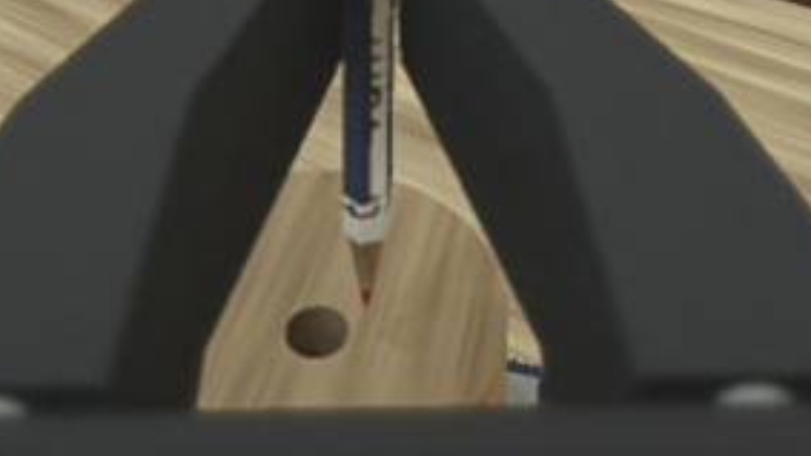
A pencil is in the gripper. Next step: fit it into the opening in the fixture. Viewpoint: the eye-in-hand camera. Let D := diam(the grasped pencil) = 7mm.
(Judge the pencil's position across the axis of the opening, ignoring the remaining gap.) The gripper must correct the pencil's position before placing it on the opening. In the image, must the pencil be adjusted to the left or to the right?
To the left

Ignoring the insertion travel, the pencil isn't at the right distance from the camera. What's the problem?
It's too close to the camera.

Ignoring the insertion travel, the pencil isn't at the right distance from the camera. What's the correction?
Move it farther from the camera.

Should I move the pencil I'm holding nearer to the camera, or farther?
I should move it farther.
